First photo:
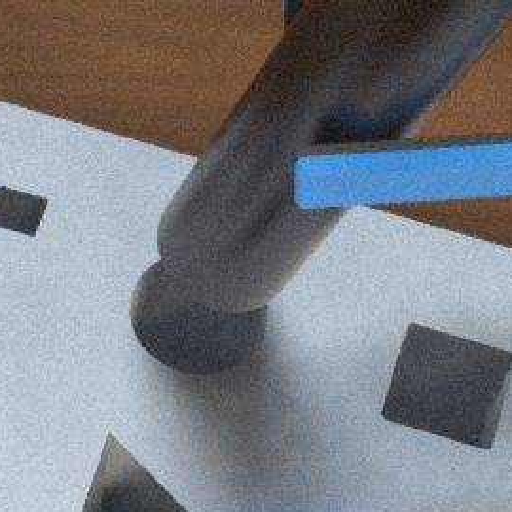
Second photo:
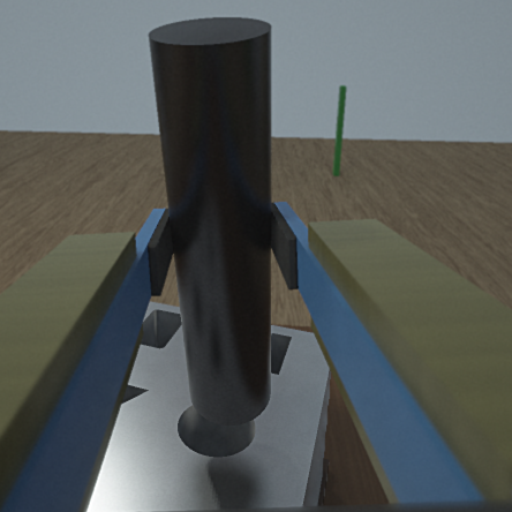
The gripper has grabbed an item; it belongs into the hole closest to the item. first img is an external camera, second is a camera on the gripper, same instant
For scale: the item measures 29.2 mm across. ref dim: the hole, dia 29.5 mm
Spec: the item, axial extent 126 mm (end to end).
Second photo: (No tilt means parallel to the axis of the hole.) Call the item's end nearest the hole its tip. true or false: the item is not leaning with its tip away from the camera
false
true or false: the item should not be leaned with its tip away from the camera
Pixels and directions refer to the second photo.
true
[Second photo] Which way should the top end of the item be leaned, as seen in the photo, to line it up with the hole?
Right
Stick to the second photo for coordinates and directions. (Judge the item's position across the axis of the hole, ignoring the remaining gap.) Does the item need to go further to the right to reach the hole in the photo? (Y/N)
N
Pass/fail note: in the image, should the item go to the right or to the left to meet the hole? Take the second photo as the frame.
To the left
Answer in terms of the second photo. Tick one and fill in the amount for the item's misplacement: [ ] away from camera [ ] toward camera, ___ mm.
Toward camera, 4 mm
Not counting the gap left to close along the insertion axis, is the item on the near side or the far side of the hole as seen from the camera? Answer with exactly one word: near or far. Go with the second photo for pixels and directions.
near
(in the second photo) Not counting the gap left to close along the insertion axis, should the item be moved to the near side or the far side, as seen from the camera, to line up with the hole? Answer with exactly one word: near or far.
far
